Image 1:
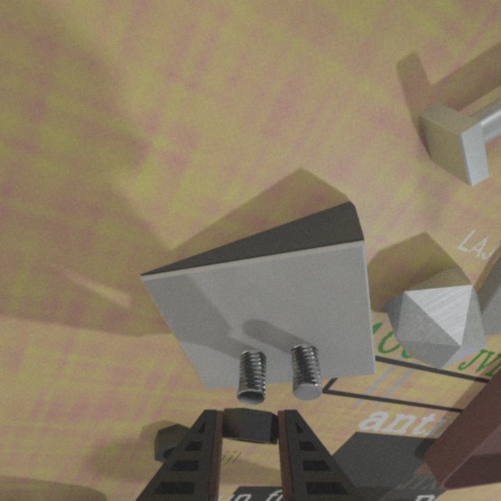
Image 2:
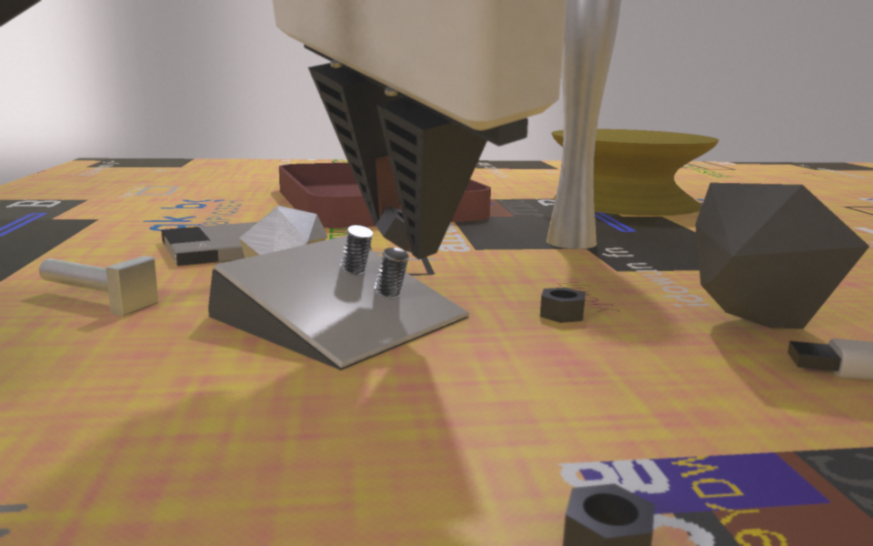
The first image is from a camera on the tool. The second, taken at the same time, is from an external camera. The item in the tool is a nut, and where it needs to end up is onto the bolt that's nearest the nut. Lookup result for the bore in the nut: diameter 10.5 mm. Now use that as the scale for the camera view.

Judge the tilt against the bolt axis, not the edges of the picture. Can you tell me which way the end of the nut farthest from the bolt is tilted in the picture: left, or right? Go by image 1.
Left
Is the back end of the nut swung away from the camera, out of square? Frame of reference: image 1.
Yes
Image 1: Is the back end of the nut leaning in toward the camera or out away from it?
away
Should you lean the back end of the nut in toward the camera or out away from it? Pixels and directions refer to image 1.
toward
